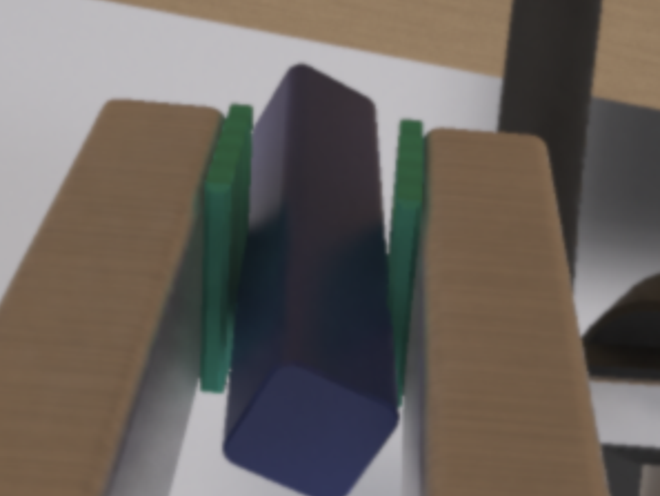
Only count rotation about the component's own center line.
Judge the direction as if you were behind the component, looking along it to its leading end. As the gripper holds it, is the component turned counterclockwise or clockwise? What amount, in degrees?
Clockwise, 26°

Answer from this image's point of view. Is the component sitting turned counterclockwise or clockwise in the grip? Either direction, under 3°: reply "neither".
Clockwise

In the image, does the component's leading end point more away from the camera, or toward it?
Away

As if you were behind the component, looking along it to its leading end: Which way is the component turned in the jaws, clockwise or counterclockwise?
Clockwise
